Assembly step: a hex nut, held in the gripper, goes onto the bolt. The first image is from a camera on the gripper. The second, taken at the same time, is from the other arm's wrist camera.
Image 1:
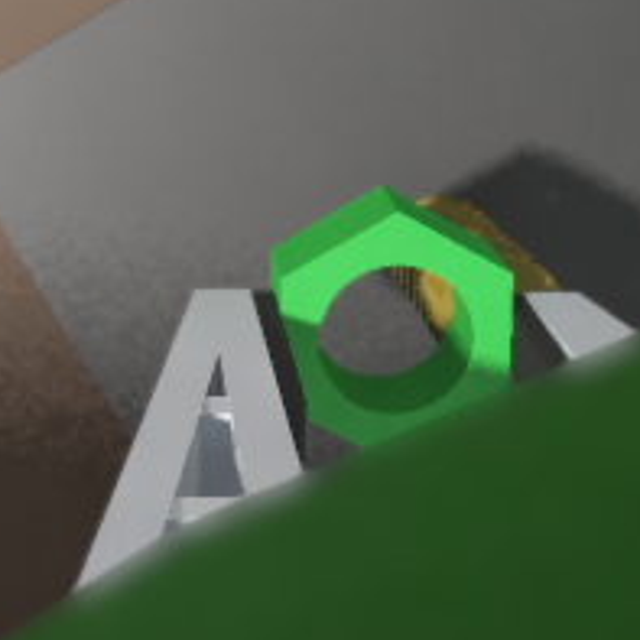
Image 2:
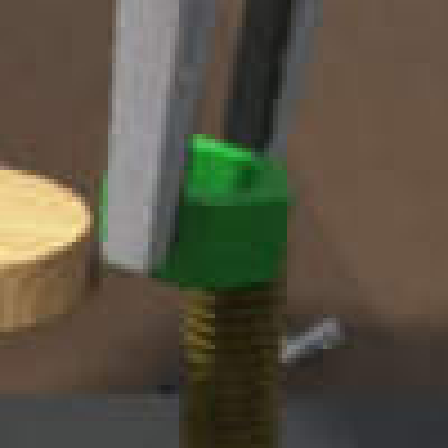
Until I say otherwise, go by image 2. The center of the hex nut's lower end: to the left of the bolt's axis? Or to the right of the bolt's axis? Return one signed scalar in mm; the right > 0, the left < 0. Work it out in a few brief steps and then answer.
Leading end at (186, 254), bolt at (239, 238)
Gap along the axis ≈ 1.2 mm
Pushed straight on, it lands at (186, 266)
Its miss has a component of 51.6 px to the left
Scale that way ≈ 10.65 px/mm
Offset = 51.6 / 10.65 = 4.8 mm
=> -4.8

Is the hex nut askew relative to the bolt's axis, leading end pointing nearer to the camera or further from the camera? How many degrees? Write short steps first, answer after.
If it were straight, the hex nut would be seen about 69° from end-on
It's seen about 68° from end-on
Its tail end leans 69 - 68 = 1° nearer to the camera, so its leading end points further from the camera
=> further, 1 deg

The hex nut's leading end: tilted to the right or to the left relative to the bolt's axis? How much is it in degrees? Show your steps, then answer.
Leading end at (186, 254)
10 mm back along its center line: (203, 154)
If it were straight, that would be at (190, 152)
The difference has a component of 13.0 px to the right
At about 10.98 px/mm, that's 13.0 / 10.98 = 1.2 mm
Its tail end leans asin(1.2 / 10) = 7° that way, so its leading end points to the left
=> left, 7 deg

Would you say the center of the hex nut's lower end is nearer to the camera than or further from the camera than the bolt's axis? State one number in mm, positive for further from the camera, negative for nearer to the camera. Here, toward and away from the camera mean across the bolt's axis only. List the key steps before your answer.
Image 2: leading end at (186, 254), bolt at (239, 238)
Image 1: leading end at (379, 305), bolt at (501, 319)
Let g be the gap along the axis, d the offset away from image 2's camera, and s the offset to the right in image 2
s ≈ -4.8 mm
In image 2 it looks -1.7 mm out along the axis: 0.93 g + 0.36 d = -1.7
In image 1 it looks -6.1 mm across the axis (right is positive): 0.96 d - 0.29 s = -6.1
Solving: g = 1.2 mm, d = -7.8 mm
=> -7.8
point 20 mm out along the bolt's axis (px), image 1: (549, 376)
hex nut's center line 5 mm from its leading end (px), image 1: (389, 325)
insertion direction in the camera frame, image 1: [0.04, -0.15, 0.99]
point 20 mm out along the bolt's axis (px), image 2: (248, 37)
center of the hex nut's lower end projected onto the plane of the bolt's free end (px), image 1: (378, 302)

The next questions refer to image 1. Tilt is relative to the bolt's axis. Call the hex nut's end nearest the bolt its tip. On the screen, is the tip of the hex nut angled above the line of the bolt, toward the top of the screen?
Yes

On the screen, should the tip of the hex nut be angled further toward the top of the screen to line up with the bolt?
No
